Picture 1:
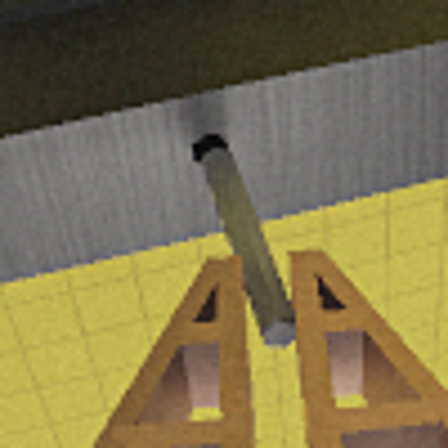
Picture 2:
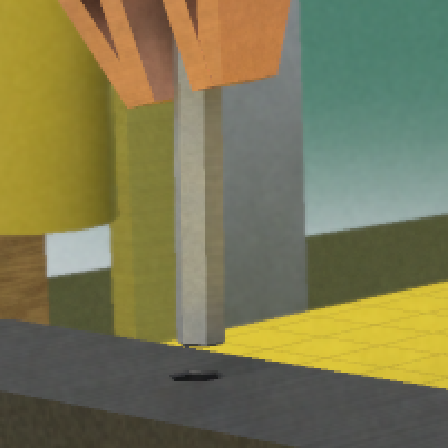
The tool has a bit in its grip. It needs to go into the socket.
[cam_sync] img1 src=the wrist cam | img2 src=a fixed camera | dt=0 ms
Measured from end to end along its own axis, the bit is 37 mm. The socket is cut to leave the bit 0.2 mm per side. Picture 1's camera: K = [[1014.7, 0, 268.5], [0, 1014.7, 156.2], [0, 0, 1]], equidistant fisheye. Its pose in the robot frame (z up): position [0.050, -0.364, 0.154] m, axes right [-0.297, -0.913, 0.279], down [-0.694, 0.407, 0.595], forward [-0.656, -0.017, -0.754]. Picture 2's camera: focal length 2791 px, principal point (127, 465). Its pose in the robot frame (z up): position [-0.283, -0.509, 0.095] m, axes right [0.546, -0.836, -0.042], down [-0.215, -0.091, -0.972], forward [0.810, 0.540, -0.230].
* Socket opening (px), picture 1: (210, 149)
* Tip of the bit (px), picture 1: (216, 160)
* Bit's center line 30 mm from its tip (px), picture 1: (267, 296)
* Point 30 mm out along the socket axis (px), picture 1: (266, 290)
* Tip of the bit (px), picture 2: (200, 344)
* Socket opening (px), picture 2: (196, 376)
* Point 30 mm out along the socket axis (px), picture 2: (186, 84)
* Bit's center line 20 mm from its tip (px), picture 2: (198, 149)
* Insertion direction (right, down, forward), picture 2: [0.04, 0.97, 0.23]
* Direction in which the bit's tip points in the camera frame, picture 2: [0.02, 0.99, 0.17]
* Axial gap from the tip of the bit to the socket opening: 3.3 mm
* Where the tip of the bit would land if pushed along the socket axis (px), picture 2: (201, 375)
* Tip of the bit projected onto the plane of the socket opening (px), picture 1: (211, 146)

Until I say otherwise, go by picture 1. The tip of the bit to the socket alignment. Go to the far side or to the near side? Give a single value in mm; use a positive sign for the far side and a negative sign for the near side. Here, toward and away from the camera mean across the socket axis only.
0.4
